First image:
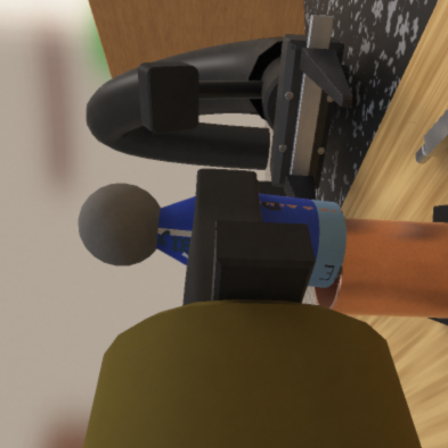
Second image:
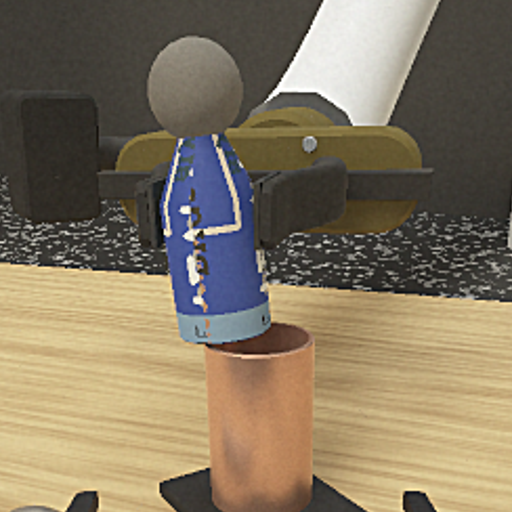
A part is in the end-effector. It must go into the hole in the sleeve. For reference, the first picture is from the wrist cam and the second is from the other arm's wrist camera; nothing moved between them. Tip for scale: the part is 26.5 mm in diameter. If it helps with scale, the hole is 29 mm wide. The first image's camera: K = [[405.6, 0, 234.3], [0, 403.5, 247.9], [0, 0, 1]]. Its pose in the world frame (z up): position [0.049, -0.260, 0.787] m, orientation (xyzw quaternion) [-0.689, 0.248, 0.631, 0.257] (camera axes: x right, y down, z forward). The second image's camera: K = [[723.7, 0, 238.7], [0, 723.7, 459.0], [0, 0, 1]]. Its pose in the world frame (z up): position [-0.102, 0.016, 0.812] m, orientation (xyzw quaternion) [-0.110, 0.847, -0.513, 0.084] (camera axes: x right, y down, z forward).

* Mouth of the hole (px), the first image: [325, 265]
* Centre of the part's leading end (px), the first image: [328, 245]
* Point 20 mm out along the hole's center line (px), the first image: [264, 263]
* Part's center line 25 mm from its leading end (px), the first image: [249, 237]
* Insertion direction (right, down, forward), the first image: [1.00, 0.04, 0.07]
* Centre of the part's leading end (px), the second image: [225, 331]
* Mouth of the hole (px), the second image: [259, 337]
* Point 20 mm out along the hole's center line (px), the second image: [257, 266]
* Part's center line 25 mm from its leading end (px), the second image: [214, 242]
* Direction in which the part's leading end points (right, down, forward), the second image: [0.12, 0.90, 0.42]
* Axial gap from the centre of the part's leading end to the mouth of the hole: 1 mm
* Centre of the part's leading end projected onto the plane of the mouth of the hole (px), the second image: [225, 335]
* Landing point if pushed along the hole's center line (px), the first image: [333, 245]

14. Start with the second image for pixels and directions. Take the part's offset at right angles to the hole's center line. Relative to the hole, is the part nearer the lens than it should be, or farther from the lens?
Farther

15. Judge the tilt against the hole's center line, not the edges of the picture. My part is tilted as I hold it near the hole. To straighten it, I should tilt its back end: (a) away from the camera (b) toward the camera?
b

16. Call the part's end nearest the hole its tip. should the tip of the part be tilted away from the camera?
yes

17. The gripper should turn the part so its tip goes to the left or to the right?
So the tip goes to the left.

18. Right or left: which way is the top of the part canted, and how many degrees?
Left, 5 degrees

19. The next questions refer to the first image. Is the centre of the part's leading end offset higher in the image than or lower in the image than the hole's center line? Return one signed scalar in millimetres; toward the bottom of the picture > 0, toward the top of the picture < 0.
-7

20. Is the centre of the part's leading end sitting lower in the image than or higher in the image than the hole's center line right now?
Higher
